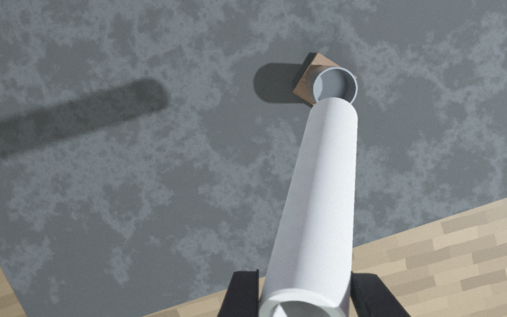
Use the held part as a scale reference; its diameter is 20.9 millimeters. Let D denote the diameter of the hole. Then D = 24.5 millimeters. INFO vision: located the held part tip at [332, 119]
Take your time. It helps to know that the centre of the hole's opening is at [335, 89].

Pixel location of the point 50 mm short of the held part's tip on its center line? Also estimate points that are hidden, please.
[322, 184]
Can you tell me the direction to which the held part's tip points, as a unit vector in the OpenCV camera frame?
[0.23, -0.50, 0.83]
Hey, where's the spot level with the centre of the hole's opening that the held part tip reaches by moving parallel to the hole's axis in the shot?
[311, 101]
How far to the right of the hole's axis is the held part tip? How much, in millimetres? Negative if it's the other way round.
-14.3
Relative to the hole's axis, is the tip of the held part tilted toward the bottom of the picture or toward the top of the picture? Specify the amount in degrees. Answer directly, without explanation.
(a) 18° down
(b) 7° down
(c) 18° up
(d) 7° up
c
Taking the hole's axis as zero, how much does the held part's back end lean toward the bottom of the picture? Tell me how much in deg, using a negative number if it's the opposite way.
+18
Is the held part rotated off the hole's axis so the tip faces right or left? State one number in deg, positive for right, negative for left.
+12
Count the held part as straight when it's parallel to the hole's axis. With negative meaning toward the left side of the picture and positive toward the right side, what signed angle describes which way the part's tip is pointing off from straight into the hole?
+12°
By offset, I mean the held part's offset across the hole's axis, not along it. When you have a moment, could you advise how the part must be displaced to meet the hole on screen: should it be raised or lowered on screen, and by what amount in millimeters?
Raised, 7.6 mm
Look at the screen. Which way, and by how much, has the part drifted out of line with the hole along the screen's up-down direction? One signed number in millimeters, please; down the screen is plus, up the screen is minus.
+7.6 mm
